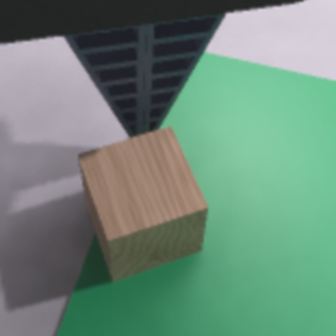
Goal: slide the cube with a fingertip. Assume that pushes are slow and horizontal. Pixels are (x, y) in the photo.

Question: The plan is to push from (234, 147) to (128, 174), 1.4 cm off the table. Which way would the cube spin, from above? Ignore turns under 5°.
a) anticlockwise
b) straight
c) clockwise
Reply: a
